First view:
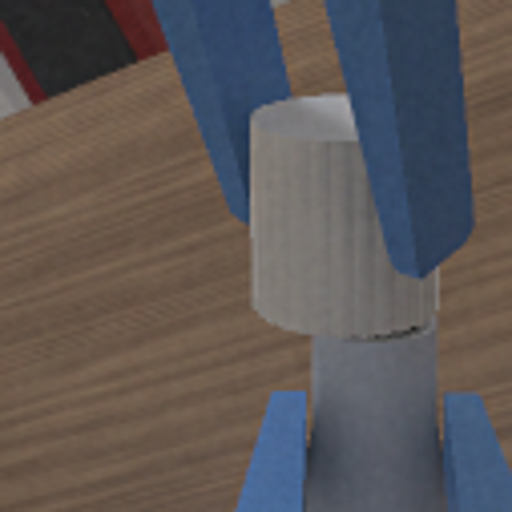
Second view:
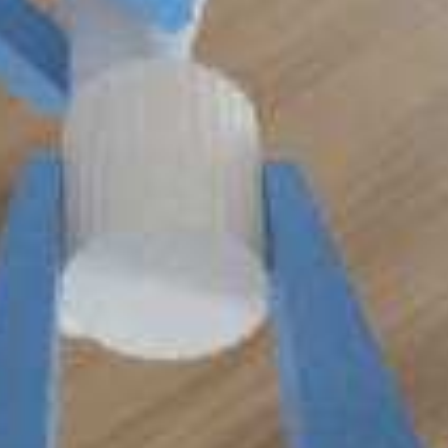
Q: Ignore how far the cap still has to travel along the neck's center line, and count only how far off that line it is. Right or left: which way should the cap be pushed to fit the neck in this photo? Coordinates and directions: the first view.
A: It should be pushed to the right.
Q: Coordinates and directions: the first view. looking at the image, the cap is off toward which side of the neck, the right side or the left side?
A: the left side
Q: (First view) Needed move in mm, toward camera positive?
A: 1.1 mm
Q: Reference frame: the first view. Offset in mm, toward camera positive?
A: -1.1 mm
